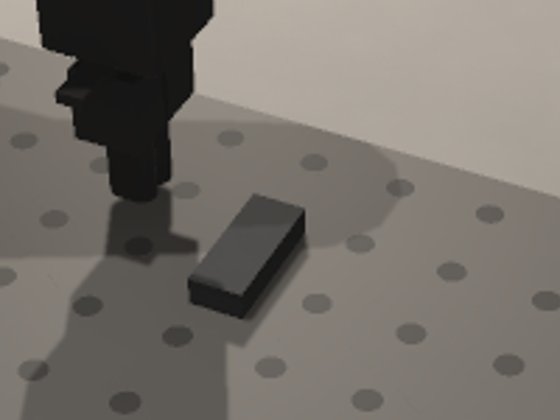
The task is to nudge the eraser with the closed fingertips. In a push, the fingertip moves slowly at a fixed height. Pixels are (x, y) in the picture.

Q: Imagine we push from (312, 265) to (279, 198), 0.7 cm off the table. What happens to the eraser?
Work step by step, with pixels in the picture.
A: In the picture, it goes mostly up.
The center of mass is at (248, 255).
The push's line passes right of the center of mass.
Pushing up, right of the center of mass, turns it counterclockwise.
Answer: It slides, and turns counterclockwise by about 30° (seen from above).
